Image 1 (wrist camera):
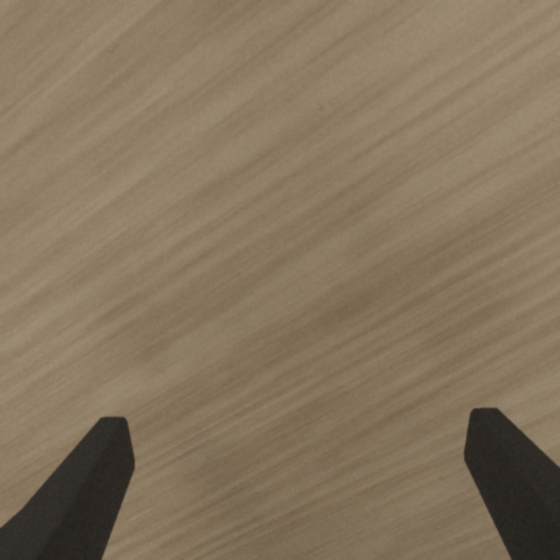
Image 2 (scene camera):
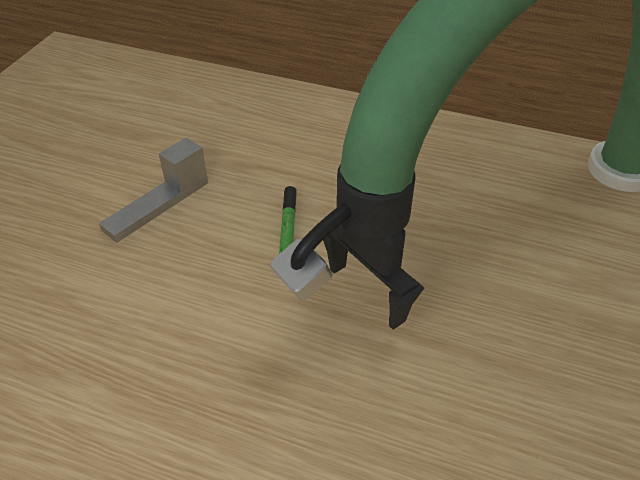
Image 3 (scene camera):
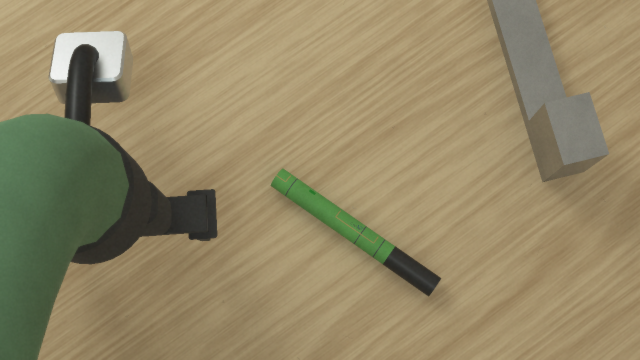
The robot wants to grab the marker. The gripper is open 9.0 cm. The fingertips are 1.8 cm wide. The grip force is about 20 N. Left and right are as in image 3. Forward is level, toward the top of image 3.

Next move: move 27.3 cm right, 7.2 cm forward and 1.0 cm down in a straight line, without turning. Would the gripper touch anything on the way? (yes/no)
yes
